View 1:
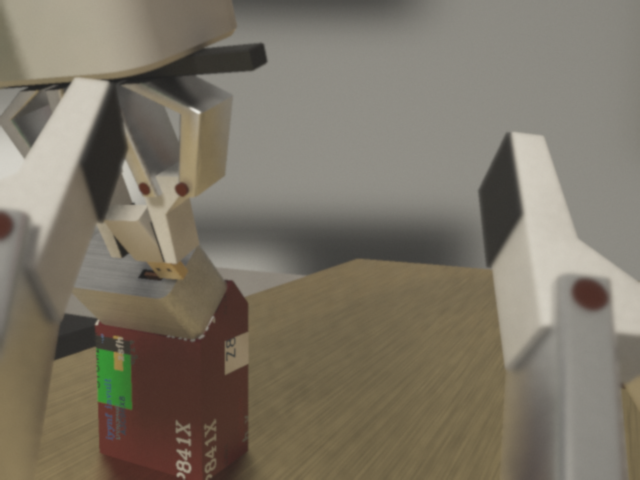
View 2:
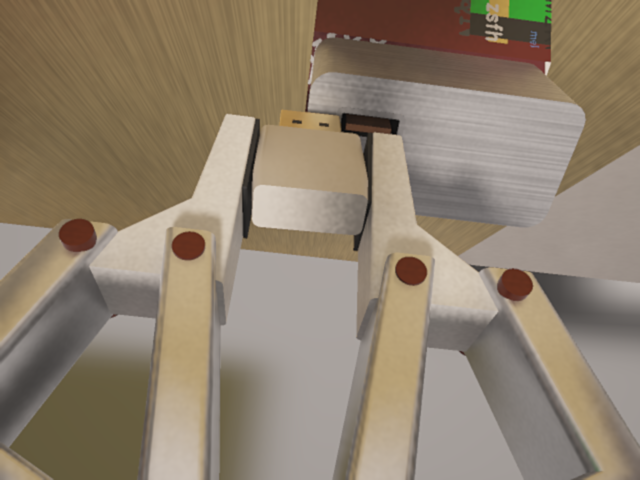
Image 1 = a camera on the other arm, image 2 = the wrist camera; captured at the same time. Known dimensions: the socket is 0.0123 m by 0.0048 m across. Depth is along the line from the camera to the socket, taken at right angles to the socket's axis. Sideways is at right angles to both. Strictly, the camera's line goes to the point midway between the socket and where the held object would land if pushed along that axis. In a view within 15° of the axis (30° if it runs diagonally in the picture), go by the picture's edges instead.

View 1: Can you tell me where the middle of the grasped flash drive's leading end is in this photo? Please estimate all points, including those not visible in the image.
x=174, y=274
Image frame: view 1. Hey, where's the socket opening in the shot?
x=152, y=275
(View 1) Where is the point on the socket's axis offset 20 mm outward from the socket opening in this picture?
x=125, y=242
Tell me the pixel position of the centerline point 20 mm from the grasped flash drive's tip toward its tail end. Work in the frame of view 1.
x=146, y=240
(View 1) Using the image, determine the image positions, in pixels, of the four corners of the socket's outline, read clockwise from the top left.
x=143, y=268, x=167, y=271, x=161, y=281, x=137, y=278
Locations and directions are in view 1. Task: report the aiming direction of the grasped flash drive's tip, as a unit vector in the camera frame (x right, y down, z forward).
[0.34, 0.66, 0.67]
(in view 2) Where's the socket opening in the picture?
x=369, y=126
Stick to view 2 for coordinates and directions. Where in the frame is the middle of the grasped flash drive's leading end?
x=309, y=122
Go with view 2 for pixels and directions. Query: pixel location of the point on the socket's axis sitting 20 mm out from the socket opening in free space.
x=375, y=168
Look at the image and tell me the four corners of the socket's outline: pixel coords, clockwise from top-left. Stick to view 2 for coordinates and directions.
x=342, y=112, x=400, y=119, x=395, y=140, x=338, y=133
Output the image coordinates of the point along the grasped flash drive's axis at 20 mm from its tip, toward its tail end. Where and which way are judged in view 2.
x=309, y=167
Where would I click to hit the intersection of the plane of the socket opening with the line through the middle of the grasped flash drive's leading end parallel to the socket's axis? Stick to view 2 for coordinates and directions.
x=309, y=118
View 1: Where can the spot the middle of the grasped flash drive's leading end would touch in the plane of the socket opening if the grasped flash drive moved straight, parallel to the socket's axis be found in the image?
x=177, y=278
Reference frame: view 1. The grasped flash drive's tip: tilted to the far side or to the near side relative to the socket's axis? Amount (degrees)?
2.6° to the near side
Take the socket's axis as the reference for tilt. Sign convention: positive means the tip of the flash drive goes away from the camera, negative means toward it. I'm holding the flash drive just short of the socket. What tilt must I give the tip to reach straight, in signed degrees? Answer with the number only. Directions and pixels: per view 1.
2.6
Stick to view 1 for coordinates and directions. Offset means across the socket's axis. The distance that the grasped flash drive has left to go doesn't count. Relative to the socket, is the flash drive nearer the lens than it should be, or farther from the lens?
Nearer
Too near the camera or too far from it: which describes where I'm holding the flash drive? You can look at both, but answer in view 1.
Too near the camera.
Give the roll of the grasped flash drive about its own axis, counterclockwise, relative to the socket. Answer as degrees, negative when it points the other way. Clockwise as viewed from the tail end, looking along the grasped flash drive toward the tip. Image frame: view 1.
0.0
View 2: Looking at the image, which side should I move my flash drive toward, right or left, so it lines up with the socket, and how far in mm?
Right, 12.5 mm
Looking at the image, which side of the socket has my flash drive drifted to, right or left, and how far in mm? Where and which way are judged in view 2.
Left, 12.5 mm
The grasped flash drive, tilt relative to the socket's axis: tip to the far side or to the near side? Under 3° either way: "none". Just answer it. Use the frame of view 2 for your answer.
none
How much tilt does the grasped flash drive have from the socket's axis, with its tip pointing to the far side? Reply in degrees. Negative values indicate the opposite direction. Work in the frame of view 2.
-1.3
